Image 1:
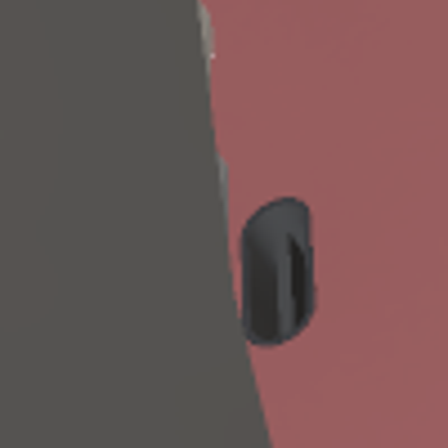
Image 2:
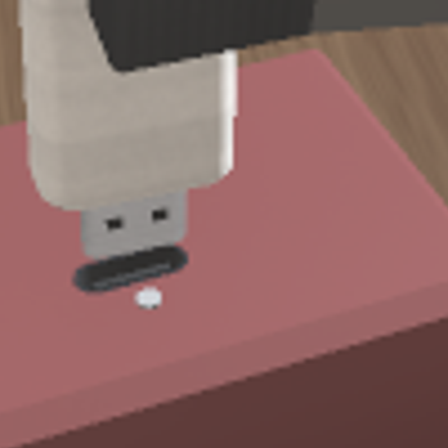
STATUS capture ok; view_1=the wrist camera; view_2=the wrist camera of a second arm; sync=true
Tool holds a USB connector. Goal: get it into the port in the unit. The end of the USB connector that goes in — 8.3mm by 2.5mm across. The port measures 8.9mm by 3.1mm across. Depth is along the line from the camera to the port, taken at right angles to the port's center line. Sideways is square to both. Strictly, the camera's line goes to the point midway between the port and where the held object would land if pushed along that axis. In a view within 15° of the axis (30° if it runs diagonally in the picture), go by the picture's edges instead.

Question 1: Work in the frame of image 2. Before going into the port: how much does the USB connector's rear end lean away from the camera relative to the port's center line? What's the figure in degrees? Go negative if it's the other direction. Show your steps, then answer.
Tip at (133, 243)
10 mm back along its center line: (131, 139)
If it were straight, that would be at (126, 141)
The difference has a component of 1.7 px away from the camera
At about 7.91 px/mm, that's 1.7 / 7.91 = 0.2 mm
Its rear end leans asin(0.2 / 10) = 1° that way, so its tip points toward the camera
Answer: +1
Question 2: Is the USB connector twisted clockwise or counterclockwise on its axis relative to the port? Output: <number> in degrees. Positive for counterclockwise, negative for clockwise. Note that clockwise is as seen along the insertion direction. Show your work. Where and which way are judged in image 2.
Across its tip, its midline runs from (83, 253) to (183, 233)
Matched to the port, that would run from (84, 255) to (182, 231)
So it's rolled about 3° clockwise
Answer: -3
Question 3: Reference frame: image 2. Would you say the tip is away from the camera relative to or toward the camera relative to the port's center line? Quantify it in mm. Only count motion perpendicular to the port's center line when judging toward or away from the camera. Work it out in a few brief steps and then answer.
Image 2: tip at (133, 243), port at (130, 268)
Image 1: tip at (207, 227), port at (277, 270)
Let g be the gap along the axis, d the offset away from image 2's camera, and s the offset to the right in image 2
s ≈ 0.4 mm
In image 2 it looks 1.9 mm out along the axis: 0.76 g + 0.65 d = 1.9
In image 1 it looks 3.7 mm out along the axis: 0.76 g - 0.41 d - 0.5 s = 3.7
Solving: g = 4.1 mm, d = -1.9 mm
Answer: toward, 1.9 mm
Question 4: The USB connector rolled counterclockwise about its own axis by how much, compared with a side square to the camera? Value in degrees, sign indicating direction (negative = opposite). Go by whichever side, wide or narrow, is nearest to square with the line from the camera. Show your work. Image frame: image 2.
Across its tip, its midline runs from (83, 253) to (183, 233)
Square to the camera, that would run from (81, 245) to (185, 242)
So it's rolled about 16° counterclockwise
Answer: +16
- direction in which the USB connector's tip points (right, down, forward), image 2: [-0.04, 0.76, 0.65]
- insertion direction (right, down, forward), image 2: [-0.01, 0.74, 0.67]
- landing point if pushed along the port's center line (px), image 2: (136, 282)
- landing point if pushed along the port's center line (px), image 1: (243, 281)
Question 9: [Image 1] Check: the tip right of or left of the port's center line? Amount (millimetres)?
left, 1.7 mm
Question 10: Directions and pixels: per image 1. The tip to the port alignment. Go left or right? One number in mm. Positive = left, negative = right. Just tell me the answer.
-1.7
